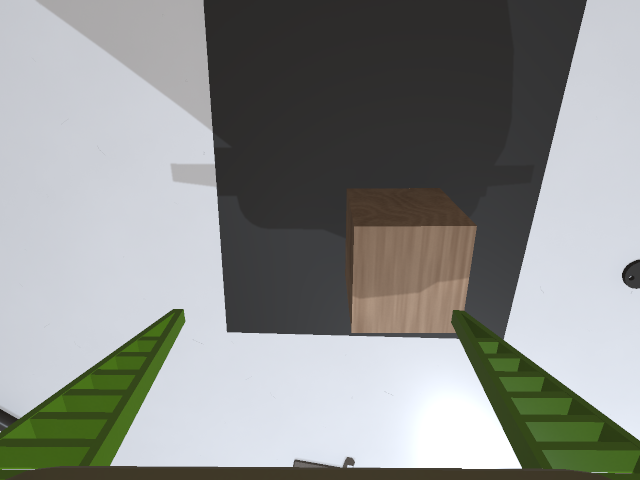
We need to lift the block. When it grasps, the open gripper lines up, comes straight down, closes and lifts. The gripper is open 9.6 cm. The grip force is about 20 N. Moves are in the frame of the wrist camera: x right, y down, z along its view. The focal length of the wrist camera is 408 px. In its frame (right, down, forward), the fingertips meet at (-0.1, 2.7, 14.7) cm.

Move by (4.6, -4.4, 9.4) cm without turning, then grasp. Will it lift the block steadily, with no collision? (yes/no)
yes

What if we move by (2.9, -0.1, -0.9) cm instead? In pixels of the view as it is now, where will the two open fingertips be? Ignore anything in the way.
(261, 317) and (547, 319)

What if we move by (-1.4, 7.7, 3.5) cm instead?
(178, 472) and (394, 474)

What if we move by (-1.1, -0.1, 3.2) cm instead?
(183, 298) and (402, 299)

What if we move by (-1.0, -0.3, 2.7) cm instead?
(181, 296) and (407, 297)

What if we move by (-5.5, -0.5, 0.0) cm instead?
(31, 302) and (298, 303)

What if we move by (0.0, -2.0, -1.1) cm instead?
(173, 259) and (462, 260)

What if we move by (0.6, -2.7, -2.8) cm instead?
(171, 239) and (503, 240)
